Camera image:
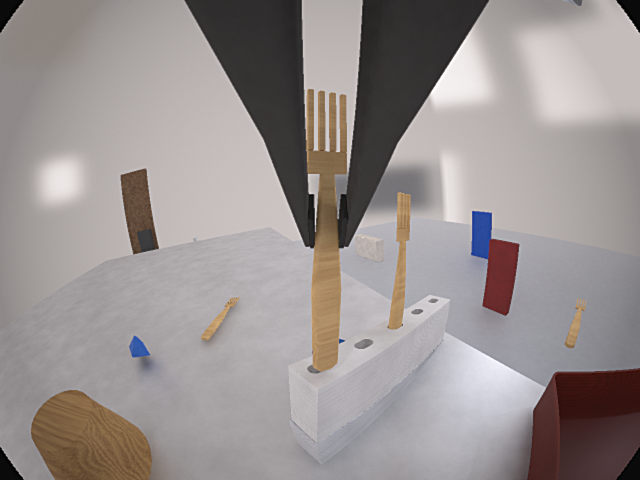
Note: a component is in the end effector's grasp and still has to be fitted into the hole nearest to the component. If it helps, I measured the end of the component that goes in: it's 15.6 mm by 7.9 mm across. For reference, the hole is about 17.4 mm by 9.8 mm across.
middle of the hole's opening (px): (319, 366)
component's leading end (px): (325, 367)
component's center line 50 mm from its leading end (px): (326, 296)
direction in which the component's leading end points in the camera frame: [0.00, 0.97, 0.26]
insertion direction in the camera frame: [-0.02, 0.99, 0.10]
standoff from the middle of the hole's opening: 2.8 mm
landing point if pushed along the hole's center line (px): (325, 371)

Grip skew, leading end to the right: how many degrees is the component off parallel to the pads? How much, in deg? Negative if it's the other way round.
0

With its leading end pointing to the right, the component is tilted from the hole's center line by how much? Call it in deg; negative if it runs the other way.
1

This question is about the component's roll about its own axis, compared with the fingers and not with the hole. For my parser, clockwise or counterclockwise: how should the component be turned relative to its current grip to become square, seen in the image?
clockwise

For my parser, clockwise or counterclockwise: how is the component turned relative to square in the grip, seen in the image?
counterclockwise

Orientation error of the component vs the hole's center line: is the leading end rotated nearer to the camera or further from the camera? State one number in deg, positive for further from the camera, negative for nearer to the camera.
9

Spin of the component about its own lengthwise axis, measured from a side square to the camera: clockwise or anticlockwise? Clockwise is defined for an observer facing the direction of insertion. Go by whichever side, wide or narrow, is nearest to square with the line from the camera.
anticlockwise

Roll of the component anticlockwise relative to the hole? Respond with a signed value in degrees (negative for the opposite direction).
-16

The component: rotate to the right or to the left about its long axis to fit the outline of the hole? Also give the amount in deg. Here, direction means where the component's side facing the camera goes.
right, 16°

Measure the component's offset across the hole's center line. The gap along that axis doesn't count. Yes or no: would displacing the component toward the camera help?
No
